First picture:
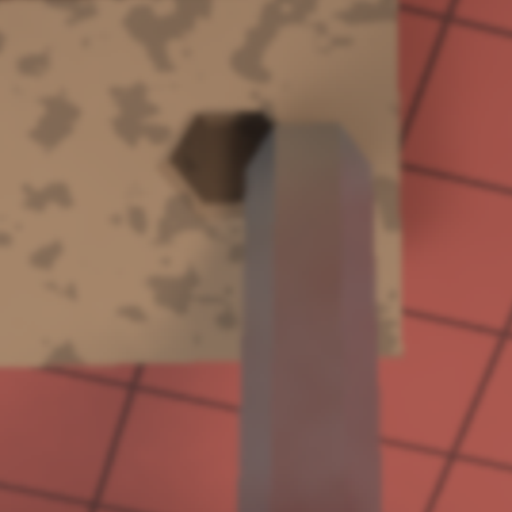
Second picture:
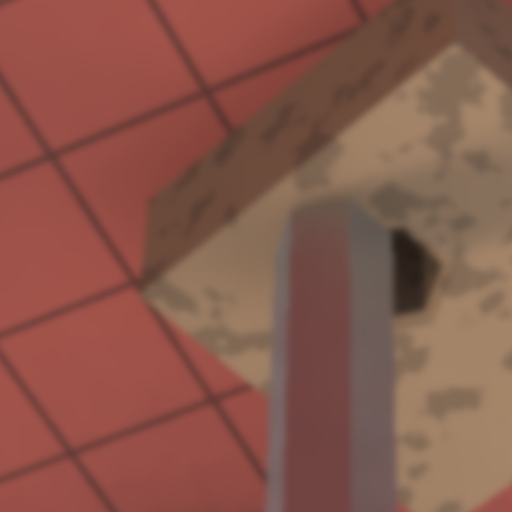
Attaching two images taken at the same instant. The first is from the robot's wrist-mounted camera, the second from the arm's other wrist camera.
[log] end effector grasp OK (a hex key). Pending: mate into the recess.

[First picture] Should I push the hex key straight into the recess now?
No. Shift the hex key 5.0 mm left. Then guide it straight in.
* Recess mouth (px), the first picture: [232, 164]
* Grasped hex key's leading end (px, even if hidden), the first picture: [309, 163]
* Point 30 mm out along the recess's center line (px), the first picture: [222, 477]
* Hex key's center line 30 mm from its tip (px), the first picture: [309, 476]
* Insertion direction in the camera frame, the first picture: [-0.02, -0.66, 0.75]
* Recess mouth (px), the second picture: [383, 281]
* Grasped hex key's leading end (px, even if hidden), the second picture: [333, 241]
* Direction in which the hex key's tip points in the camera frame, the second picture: [0.00, -0.66, 0.75]
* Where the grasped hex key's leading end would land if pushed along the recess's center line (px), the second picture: [333, 239]
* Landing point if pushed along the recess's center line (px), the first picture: [309, 162]
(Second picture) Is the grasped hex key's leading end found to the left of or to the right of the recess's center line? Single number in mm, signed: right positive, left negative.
-3.4
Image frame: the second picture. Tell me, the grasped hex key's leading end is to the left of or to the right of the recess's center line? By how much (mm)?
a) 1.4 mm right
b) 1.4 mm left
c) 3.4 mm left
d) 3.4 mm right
c
